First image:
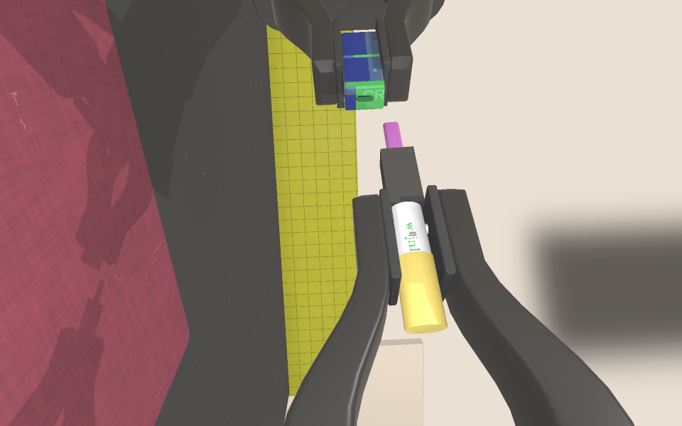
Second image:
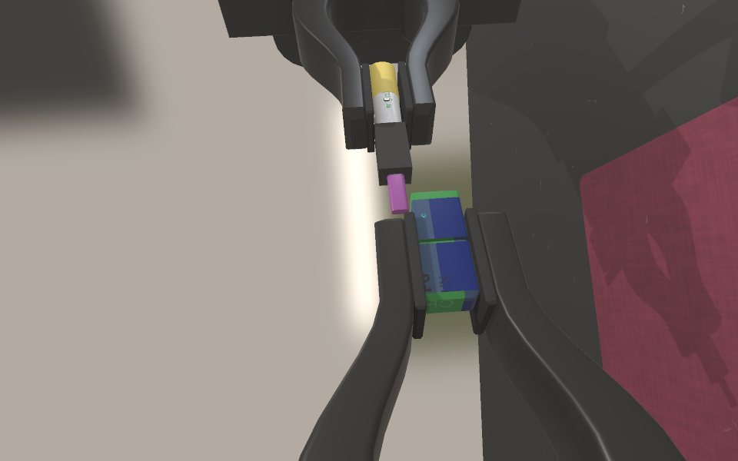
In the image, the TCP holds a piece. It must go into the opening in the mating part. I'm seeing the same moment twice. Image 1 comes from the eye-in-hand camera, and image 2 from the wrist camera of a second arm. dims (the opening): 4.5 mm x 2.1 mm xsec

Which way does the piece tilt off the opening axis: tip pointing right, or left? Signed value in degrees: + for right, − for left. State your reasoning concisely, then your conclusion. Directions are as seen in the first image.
Tip at (390, 124)
50 mm back along its center line: (423, 311)
If it were straight, that would be at (419, 310)
The difference has a component of 3.6 px right
At about 5.31 px/mm, that's 3.6 / 5.31 = 0.7 mm
Its back end leans asin(0.7 / 50) = 1° that way, so its tip points left
Answer: -1
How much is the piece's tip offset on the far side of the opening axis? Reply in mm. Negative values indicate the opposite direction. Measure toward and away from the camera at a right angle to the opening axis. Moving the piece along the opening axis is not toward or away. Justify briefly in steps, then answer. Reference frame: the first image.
The first image: tip at (390, 124), opening at (364, 99)
The second image: tip at (400, 211), opening at (433, 201)
Let g be the gap along the axis, d the offset away from the first image's camera, and s the offset to the right in the first image
s ≈ 5.7 mm
In the first image it looks 7.1 mm out along the axis: 0.65 g + 0.76 d - 0.03 s = 7.1
In the second image it looks -1.1 mm out along the axis: 0.8 g - 0.58 d + 0.19 s = -1.1
Solving: g = 2.6 mm, d = 7.3 mm
Answer: 7.3
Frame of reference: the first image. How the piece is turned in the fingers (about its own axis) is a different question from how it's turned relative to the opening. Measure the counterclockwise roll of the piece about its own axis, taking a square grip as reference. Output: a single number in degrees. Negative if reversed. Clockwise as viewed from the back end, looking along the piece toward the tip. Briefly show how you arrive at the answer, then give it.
Across its tip, its midline runs from (382, 125) to (398, 123)
Square in the fingers, that would run from (382, 125) to (398, 123)
So it's rolled about 0°
Answer: 0
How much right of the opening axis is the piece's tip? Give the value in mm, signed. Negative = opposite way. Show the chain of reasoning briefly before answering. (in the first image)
Tip at (390, 124), opening at (364, 99)
Gap along the axis ≈ 2.6 mm
Pushed straight in, it lands at (389, 117)
Its miss has a component of 22.4 px right
Scale that way ≈ 3.93 px/mm
Offset = 22.4 / 3.93 = 5.7 mm
Answer: 5.7
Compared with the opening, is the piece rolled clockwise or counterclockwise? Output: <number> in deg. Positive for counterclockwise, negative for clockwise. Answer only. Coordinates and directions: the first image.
1
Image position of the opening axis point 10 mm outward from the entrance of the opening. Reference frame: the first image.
(367, 127)
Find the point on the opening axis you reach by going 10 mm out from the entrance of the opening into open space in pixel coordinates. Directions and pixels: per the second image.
(427, 166)
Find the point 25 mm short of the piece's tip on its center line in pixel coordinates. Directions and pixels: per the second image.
(390, 135)
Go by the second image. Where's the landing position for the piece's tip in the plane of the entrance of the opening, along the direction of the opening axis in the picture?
(401, 221)
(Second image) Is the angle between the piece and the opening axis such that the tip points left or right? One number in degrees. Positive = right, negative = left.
1
